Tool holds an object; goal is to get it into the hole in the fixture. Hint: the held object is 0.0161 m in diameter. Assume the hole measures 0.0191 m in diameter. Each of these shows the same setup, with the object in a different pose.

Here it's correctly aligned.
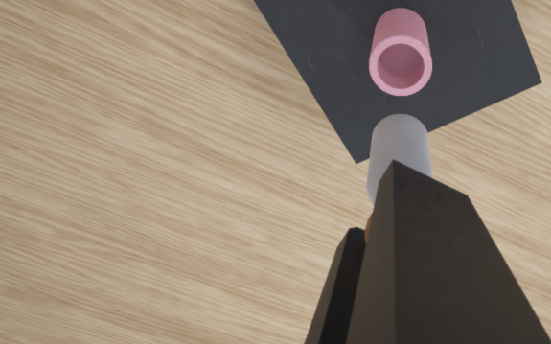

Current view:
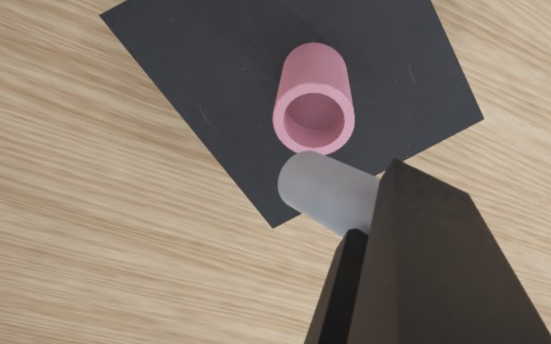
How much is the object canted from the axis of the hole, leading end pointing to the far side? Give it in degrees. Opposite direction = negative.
+12
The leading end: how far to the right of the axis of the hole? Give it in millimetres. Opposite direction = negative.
-2.3
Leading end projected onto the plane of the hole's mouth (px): (306, 136)
